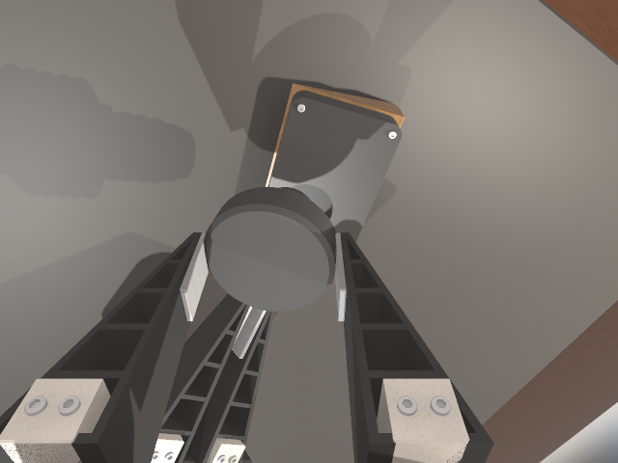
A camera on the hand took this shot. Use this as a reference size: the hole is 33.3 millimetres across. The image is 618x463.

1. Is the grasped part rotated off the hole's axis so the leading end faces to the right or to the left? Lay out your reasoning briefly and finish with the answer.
Leading end at x=288, y=209
30 mm back along its center line: x=275, y=242
If it were straight, that would be at x=285, y=243
The difference has a component of 10.0 px to the left
At about 2.19 px/mm, that's 10.0 / 2.19 = 4.6 mm
Its back end leans asin(4.6 / 30) = 9° that way, so its leading end points to the right
Answer: right

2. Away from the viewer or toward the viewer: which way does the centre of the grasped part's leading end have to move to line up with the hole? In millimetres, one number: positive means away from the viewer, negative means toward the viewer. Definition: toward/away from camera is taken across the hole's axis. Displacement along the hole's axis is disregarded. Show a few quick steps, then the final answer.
Leading end at x=288, y=209, hole at x=304, y=209
Gap along the axis ≈ 26.8 mm
Pushed straight in, it lands at x=290, y=185
Its miss has a component of 22.6 px toward the viewer
Scale that way ≈ 1.5 px/mm
Offset = 22.6 / 1.5 = 15.1 mm
Answer: +15.1

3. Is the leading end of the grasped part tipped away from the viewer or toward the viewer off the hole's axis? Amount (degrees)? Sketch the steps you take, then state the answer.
Leading end at x=288, y=209
30 mm back along its center line: x=275, y=242
If it were straight, that would be at x=285, y=243
The difference has a component of 0.5 px away from the viewer
At about 1.78 px/mm, that's 0.5 / 1.78 = 0.3 mm
Its back end leans asin(0.3 / 30) = 1° that way, so its leading end points toward the viewer
Answer: 1 degree toward
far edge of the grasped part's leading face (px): x=287, y=230
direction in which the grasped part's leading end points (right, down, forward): [0.15, -0.55, 0.82]
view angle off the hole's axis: 31 degrees
